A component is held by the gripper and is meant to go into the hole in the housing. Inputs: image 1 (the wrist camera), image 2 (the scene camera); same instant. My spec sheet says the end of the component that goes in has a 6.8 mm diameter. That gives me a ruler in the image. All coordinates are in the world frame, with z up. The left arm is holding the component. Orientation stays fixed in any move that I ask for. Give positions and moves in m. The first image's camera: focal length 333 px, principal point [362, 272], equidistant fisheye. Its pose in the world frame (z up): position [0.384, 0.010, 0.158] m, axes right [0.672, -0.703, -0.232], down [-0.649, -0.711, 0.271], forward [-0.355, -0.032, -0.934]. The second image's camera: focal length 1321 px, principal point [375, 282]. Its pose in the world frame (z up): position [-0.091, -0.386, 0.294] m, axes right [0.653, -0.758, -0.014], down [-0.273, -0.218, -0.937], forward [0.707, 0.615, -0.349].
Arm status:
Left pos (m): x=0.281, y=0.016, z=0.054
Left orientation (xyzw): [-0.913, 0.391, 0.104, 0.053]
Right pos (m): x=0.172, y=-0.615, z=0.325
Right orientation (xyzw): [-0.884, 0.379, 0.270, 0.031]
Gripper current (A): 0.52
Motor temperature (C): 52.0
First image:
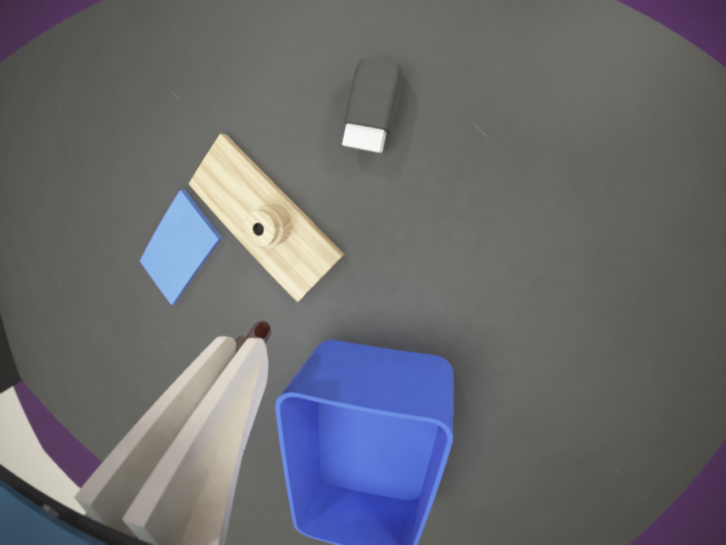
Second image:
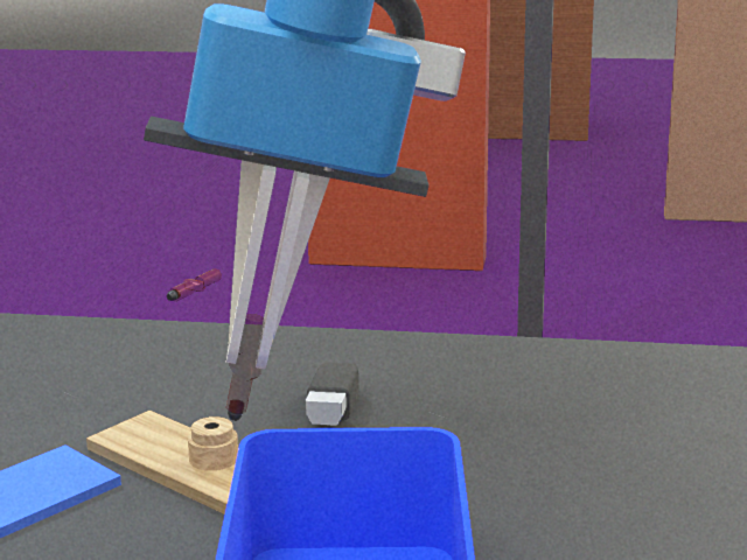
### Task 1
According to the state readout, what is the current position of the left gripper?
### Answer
x=0.281, y=0.016, z=0.054
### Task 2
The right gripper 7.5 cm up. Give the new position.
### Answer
x=0.172, y=-0.615, z=0.400
